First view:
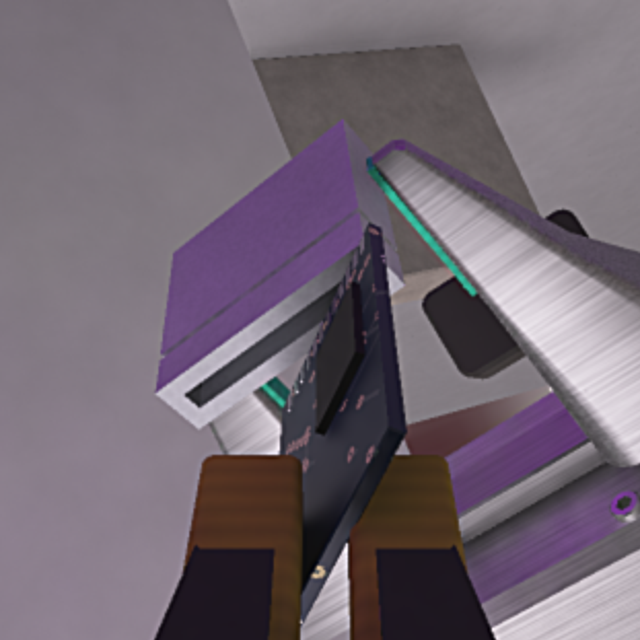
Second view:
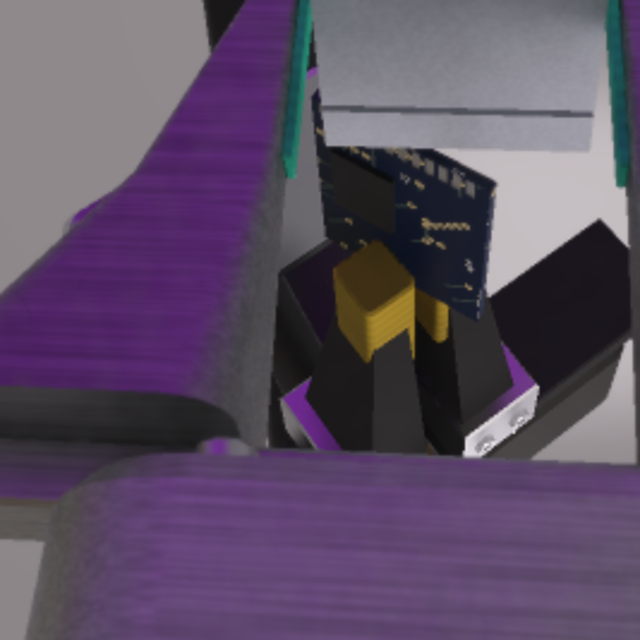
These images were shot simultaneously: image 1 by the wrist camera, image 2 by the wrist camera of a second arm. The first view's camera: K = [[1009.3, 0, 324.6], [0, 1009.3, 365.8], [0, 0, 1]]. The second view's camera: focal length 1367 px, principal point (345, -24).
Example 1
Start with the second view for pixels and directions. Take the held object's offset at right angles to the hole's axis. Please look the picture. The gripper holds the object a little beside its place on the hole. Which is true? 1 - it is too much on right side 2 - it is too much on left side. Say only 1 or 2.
2

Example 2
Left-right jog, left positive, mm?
-7.1 mm

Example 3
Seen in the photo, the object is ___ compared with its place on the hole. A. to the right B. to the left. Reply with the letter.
B

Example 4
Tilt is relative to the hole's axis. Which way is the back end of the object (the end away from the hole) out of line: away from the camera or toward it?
Away from the camera

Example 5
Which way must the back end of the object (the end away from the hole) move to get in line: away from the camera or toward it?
Toward it

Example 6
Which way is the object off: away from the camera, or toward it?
toward
